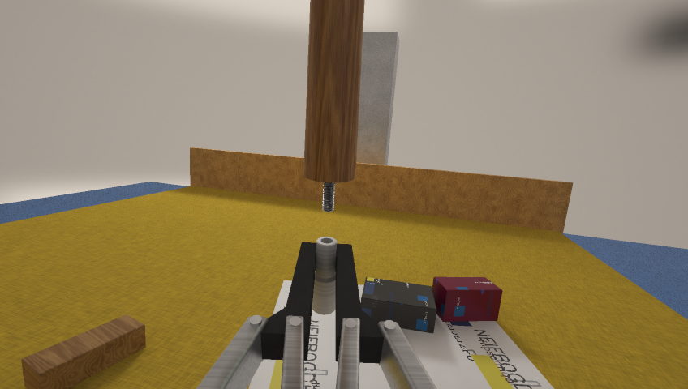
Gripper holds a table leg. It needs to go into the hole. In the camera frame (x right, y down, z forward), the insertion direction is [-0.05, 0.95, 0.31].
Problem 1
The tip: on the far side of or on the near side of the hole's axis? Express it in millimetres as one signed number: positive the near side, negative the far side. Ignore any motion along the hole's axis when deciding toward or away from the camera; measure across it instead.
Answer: 0
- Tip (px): [328, 210]
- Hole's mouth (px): [326, 240]
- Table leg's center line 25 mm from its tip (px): [330, 163]
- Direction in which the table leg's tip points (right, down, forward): [-0.05, 0.95, 0.31]
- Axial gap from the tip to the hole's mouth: 17 mm
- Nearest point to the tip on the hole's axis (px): [328, 210]
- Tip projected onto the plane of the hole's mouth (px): [326, 240]
